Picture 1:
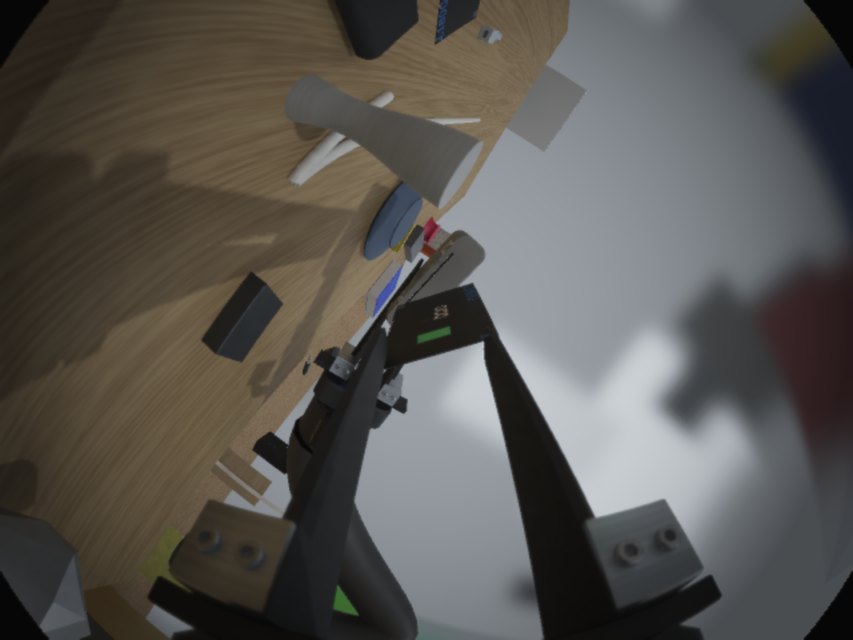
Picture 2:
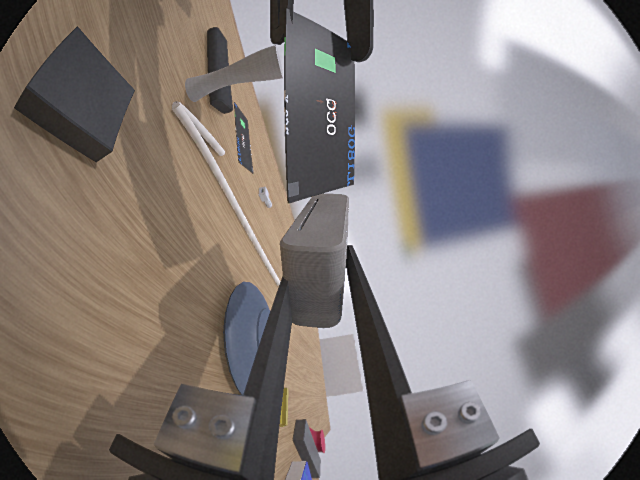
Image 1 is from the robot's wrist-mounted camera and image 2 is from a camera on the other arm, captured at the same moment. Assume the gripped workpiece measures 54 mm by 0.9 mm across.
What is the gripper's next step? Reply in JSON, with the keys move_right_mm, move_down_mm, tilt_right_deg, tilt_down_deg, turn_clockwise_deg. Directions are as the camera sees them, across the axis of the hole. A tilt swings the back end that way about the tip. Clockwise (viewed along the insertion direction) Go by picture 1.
{"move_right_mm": -5.8, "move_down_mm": -6.4, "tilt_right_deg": 0, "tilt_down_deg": 0, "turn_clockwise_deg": -30}
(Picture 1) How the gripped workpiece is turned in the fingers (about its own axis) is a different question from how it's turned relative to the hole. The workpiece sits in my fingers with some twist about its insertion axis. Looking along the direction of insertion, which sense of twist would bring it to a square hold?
Clockwise
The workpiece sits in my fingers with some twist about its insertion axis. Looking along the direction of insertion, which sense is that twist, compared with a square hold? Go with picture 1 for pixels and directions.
Counterclockwise
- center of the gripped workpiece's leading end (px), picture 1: (434, 294)
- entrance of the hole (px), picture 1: (426, 281)
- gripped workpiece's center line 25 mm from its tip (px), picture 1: (435, 306)
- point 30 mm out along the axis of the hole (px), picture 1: (425, 293)
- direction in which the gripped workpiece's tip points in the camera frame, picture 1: [0.02, -0.36, 0.93]
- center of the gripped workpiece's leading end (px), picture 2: (326, 192)
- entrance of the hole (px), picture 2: (310, 211)
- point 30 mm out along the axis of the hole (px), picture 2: (309, 153)
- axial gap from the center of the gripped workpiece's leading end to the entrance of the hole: 10.5 mm
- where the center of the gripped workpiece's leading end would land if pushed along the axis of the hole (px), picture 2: (326, 212)
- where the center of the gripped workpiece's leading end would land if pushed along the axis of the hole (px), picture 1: (434, 290)
